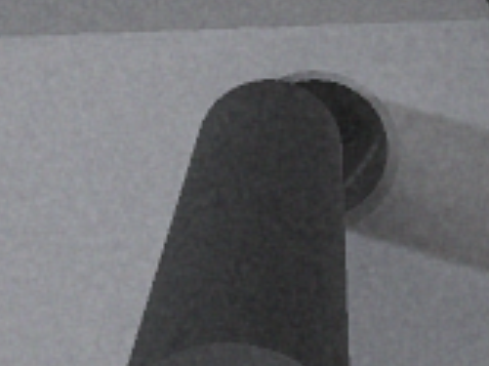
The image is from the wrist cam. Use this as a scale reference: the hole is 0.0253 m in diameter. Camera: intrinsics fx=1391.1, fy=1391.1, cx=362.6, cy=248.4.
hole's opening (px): [315, 153]
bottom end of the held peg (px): [269, 150]
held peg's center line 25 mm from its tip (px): [263, 198]
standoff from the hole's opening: 6 mm
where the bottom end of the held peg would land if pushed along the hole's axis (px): [271, 139]
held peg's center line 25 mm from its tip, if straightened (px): [263, 198]
